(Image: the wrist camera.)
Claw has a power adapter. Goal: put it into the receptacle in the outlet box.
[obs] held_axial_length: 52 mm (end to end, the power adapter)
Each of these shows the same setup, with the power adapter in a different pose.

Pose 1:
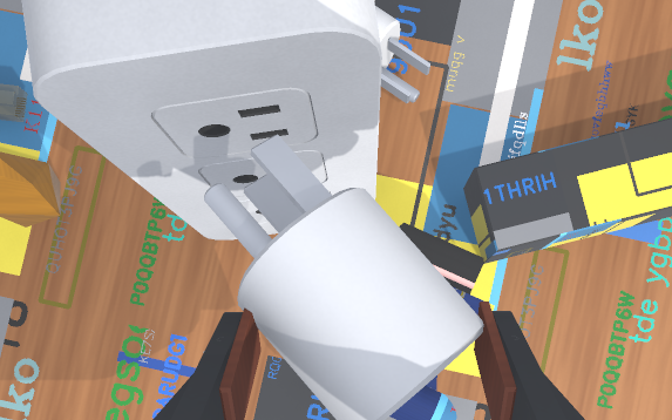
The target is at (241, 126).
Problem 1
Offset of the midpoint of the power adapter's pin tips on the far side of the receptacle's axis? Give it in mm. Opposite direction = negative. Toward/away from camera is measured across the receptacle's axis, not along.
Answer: -16.6
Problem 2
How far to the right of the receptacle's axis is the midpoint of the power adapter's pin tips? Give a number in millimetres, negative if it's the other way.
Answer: -2.0
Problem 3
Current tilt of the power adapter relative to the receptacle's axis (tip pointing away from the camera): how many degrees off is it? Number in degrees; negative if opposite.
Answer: 7.9
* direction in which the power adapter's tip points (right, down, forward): [-0.65, -0.75, 0.07]

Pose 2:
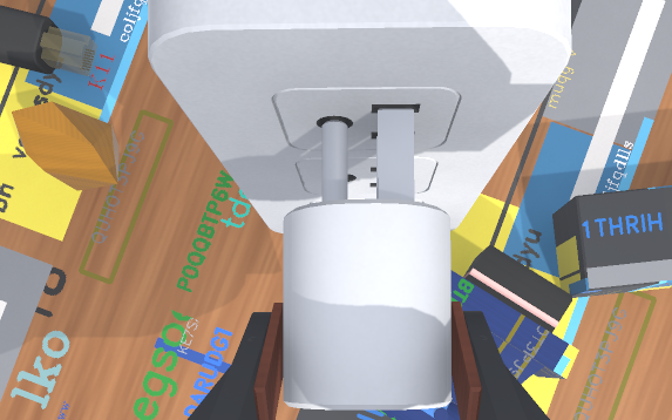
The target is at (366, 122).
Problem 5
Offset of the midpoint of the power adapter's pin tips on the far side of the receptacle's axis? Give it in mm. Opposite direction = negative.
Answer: 0.0
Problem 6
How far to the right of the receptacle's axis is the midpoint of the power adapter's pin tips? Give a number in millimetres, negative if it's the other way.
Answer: 0.0
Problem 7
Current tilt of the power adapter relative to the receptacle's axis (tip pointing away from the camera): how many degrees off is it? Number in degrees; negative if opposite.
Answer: 0.0
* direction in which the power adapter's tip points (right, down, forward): [0.00, -1.00, 0.03]

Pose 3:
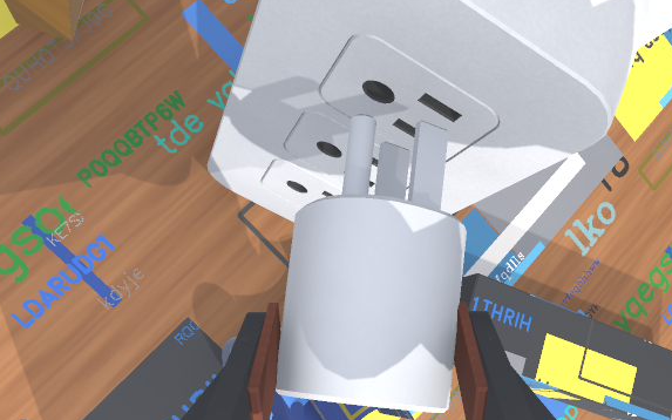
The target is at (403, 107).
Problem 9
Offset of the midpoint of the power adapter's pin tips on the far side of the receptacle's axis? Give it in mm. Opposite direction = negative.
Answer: -5.4
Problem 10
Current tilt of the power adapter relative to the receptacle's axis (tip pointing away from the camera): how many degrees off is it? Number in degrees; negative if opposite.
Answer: -3.5
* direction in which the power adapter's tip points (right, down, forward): [0.11, -0.99, 0.07]

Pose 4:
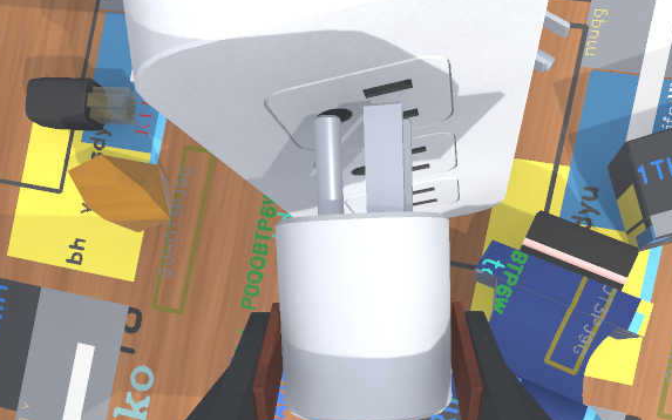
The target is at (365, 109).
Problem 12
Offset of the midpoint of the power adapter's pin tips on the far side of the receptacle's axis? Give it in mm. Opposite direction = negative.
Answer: -5.5
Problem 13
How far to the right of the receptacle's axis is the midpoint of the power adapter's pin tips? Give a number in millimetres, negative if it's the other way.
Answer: -1.1
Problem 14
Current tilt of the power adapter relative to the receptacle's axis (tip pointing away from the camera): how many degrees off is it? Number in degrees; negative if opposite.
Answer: -10.3
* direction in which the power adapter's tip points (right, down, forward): [-0.04, -0.99, -0.14]

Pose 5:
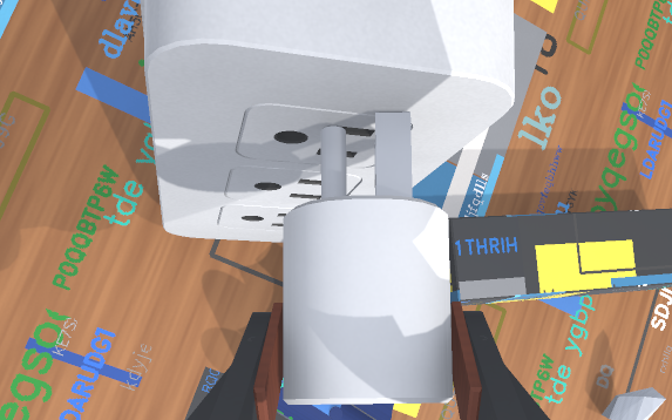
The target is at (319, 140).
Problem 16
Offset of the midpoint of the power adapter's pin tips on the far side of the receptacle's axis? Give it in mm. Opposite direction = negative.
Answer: -8.4
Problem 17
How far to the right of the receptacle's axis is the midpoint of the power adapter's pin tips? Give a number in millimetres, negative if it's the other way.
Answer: 8.8
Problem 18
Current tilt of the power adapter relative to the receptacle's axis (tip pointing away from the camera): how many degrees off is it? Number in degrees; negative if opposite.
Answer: 3.0
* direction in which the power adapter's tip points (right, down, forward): [-0.01, -1.00, 0.09]

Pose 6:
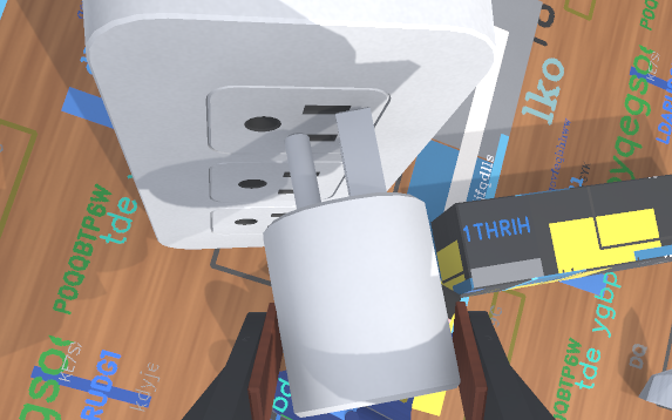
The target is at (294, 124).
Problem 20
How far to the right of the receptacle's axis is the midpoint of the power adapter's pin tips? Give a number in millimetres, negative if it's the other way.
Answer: 6.0
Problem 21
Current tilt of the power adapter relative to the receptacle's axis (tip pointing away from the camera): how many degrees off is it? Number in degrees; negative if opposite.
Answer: 1.9
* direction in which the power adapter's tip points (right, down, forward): [-0.18, -0.98, 0.08]

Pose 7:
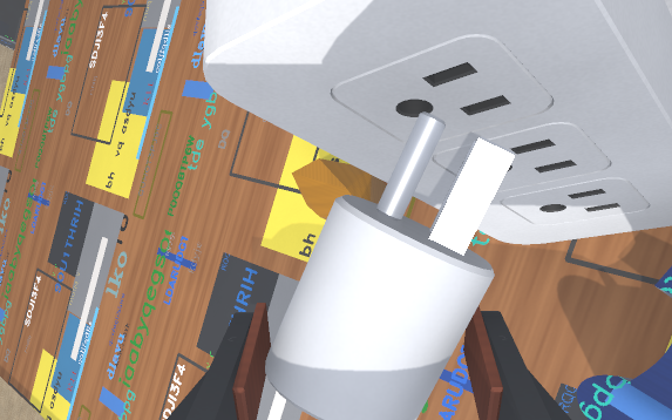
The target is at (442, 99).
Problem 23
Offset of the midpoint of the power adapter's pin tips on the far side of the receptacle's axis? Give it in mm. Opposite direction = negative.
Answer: -5.5
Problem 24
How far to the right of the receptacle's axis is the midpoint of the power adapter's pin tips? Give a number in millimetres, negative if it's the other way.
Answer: 4.1
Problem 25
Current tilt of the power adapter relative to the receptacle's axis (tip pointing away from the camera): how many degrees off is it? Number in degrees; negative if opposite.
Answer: -21.0
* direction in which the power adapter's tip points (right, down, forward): [0.42, -0.86, -0.30]
